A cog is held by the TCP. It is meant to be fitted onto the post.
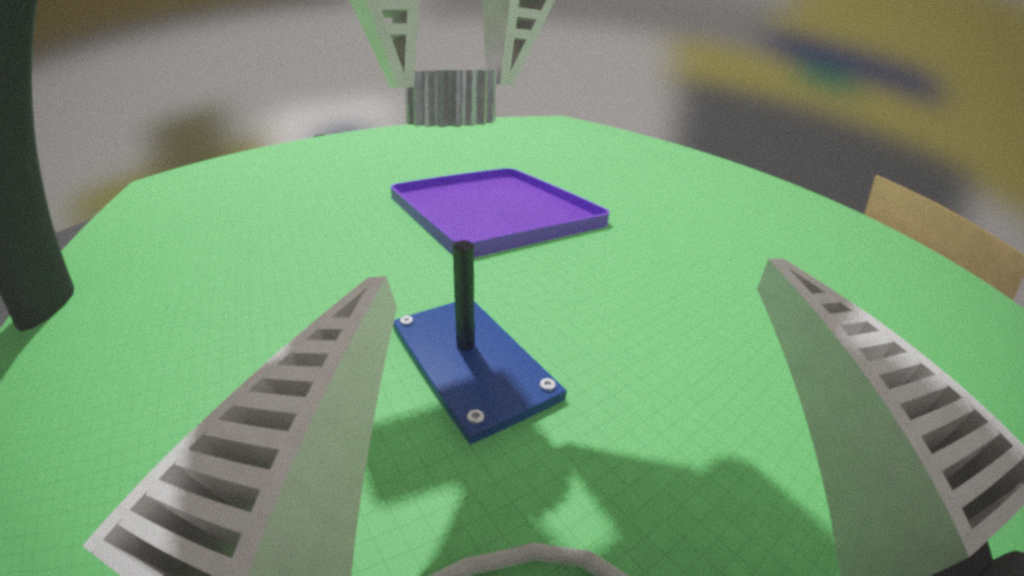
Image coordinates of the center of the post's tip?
(463, 243)

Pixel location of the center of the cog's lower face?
(450, 121)

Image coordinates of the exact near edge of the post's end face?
(463, 247)

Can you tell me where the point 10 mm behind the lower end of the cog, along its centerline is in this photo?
(450, 90)

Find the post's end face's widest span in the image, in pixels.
17 px

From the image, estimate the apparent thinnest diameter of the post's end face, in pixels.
7 px

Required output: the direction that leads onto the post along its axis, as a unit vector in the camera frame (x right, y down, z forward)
[-0.04, 0.86, 0.50]

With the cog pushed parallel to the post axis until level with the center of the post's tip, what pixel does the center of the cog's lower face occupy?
(452, 246)

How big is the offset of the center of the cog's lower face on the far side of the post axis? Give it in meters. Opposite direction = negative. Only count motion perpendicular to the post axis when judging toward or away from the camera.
-0.0021

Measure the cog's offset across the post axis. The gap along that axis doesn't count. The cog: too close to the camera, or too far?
Too close

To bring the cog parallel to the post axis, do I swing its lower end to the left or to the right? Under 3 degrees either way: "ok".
ok

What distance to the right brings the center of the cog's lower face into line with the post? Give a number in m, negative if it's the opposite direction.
0.0038

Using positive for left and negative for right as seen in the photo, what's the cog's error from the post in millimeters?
+3.8 mm
